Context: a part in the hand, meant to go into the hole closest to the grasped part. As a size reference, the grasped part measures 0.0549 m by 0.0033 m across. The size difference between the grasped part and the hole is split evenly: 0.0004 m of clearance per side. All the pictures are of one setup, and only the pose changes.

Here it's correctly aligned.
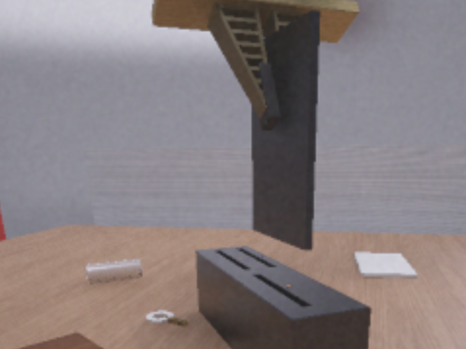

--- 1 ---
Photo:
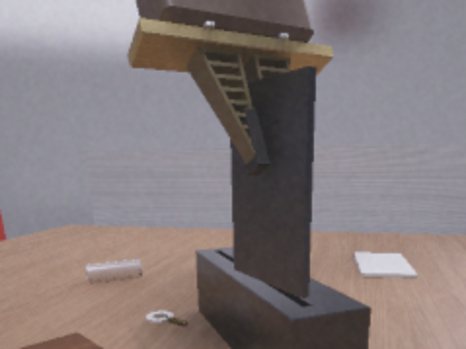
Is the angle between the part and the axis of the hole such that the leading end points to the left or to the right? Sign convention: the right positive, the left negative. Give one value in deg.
0
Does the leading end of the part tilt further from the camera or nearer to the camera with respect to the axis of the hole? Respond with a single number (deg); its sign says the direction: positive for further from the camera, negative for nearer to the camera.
0
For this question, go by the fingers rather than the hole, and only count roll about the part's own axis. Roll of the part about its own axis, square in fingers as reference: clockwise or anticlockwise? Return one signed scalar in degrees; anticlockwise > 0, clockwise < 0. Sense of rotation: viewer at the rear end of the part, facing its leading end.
0
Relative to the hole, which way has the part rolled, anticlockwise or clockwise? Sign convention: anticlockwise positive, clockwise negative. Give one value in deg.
10
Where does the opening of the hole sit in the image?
(278,288)
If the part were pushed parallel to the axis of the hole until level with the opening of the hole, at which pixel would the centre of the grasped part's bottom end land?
(267,293)

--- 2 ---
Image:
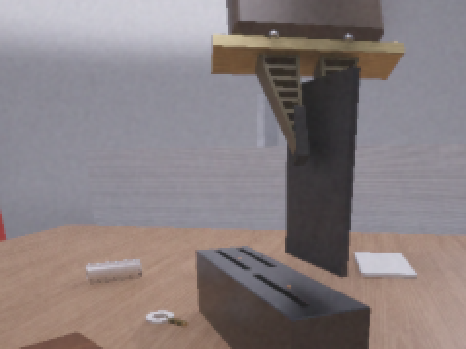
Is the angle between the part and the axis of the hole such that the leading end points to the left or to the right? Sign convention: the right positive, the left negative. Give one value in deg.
0
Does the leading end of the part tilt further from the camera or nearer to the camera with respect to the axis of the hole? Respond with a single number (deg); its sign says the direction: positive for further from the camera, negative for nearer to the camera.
0
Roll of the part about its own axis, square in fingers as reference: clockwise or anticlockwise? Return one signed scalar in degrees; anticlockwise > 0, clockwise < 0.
14
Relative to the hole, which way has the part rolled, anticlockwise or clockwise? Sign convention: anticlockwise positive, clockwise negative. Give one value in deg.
0
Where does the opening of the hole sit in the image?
(278,288)
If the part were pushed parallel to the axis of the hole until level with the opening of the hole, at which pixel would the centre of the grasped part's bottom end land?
(312,280)

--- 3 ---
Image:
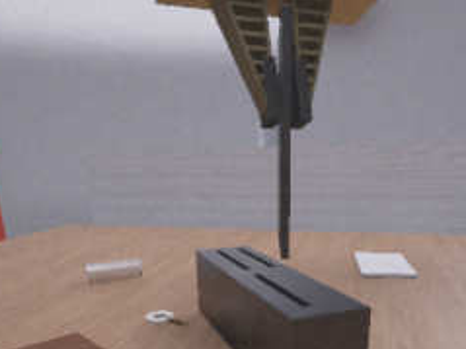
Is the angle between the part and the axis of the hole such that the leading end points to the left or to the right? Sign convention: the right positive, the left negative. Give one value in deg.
0
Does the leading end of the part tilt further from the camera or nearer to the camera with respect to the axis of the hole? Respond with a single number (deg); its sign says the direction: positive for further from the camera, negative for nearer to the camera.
1
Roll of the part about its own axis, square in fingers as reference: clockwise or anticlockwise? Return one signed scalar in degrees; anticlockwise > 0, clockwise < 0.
-24
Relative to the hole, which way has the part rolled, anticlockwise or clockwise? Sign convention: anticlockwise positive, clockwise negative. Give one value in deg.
-24
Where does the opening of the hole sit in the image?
(278,288)
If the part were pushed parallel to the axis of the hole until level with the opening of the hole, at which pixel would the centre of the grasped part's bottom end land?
(282,292)

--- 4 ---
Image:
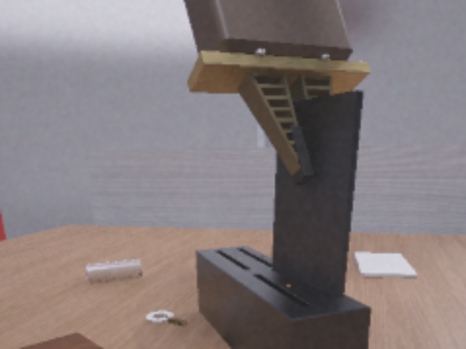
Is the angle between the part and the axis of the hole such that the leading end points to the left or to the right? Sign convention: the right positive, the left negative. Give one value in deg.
-2
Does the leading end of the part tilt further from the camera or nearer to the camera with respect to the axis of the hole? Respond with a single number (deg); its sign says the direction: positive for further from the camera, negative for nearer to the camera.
-1
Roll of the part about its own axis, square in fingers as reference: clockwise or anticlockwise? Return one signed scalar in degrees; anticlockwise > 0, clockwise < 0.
0
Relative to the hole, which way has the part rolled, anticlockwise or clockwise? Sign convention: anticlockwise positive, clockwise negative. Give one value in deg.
7
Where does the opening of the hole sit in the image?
(278,288)
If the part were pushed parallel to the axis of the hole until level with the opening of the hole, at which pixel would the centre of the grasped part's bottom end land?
(304,282)
